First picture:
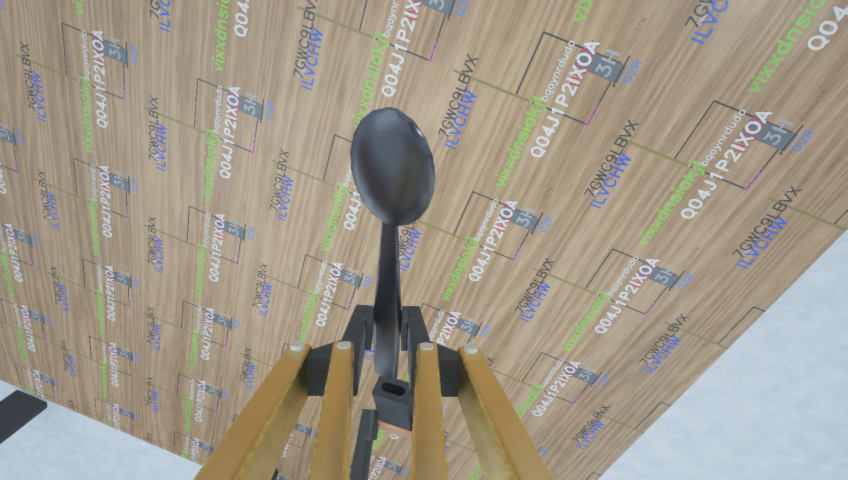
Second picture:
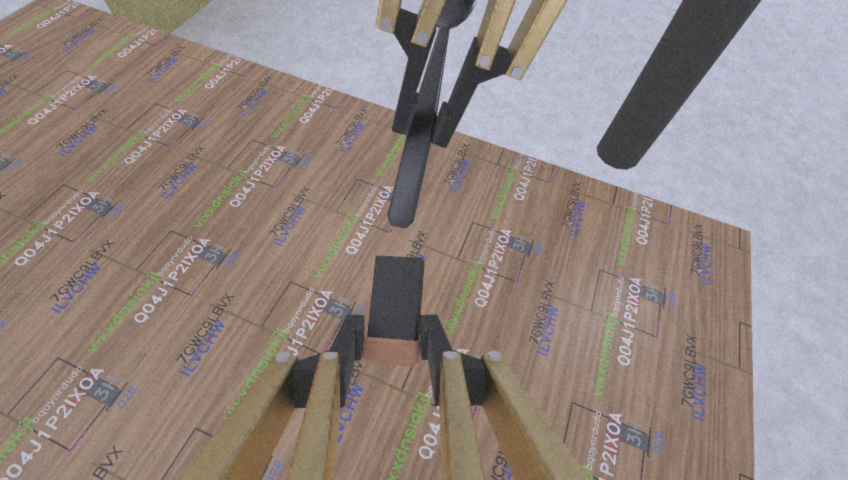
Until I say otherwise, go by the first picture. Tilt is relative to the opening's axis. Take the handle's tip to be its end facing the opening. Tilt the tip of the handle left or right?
Right
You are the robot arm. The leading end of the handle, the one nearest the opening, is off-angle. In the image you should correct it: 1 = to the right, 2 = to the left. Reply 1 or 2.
1
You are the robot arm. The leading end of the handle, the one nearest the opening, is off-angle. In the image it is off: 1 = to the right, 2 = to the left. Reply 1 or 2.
2
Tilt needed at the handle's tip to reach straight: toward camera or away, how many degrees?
Toward, 4°
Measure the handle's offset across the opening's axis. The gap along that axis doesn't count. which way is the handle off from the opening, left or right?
left
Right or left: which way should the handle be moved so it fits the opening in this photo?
right
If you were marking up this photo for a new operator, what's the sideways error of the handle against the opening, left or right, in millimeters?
Left, 2.3 mm
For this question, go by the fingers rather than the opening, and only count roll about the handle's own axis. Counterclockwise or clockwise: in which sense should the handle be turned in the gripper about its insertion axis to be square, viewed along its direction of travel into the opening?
Counterclockwise
